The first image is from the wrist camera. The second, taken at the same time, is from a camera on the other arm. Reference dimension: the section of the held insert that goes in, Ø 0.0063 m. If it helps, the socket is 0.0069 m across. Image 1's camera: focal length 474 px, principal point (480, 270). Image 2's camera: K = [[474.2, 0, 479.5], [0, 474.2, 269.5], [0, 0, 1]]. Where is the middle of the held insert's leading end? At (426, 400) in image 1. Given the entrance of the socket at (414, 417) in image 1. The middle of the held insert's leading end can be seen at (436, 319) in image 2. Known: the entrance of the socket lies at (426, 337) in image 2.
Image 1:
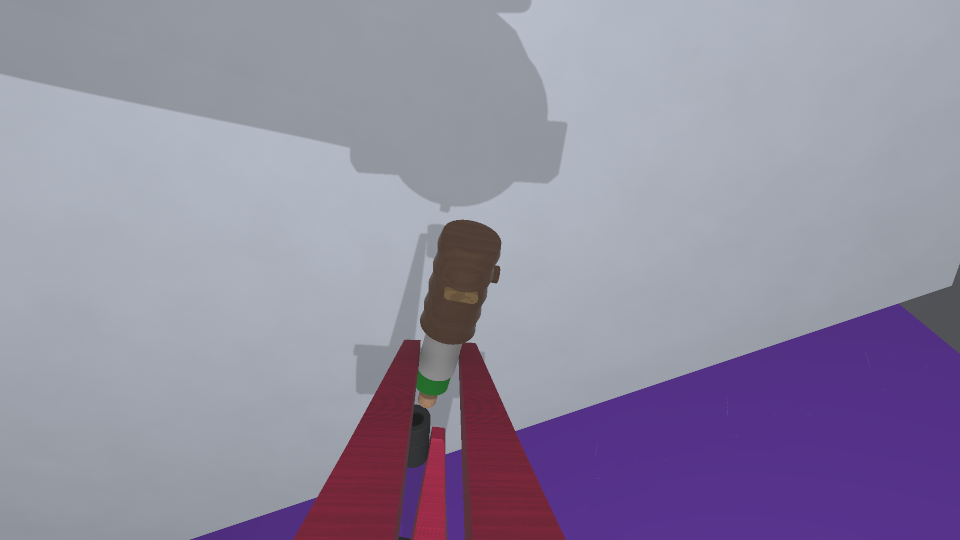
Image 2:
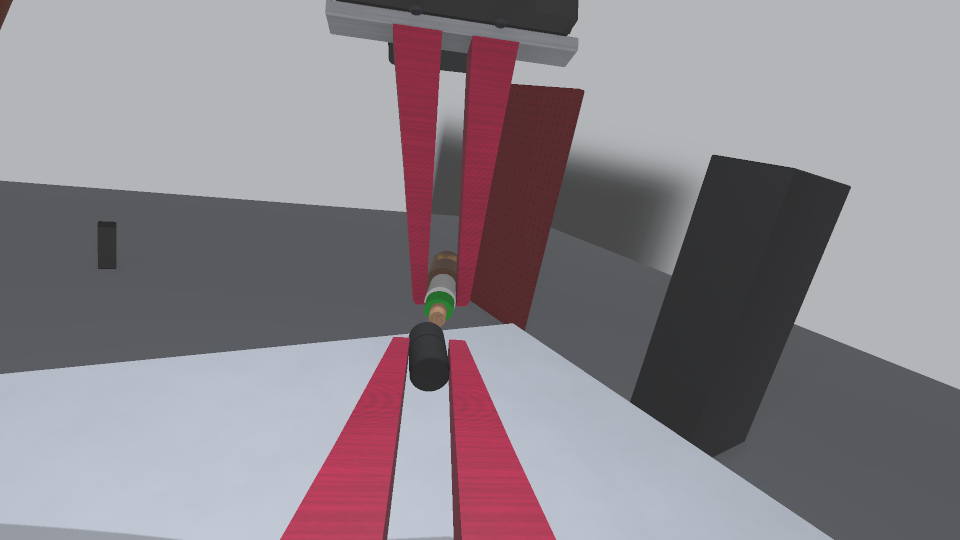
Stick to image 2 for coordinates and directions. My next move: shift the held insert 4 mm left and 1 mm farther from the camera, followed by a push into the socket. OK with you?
No. Tilt the held insert's back end 8 deg left, pivoting on its leading end. Then make that move, and slide it straight in.
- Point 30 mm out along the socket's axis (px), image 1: (415, 361)
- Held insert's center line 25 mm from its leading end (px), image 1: (440, 351)
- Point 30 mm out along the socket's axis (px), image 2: (423, 303)
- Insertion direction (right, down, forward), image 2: [0.15, 0.31, -0.94]
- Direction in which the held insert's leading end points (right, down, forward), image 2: [0.01, 0.29, -0.96]
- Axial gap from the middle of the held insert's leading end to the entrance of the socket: 12 mm
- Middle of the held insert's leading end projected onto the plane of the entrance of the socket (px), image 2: (439, 334)
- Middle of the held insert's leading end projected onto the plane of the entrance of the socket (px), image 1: (425, 421)

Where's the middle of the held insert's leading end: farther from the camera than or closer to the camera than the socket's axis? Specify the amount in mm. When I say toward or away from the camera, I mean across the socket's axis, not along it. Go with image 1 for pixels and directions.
2 mm closer

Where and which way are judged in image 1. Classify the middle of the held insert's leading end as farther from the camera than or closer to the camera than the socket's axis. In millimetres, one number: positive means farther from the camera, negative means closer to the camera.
-2
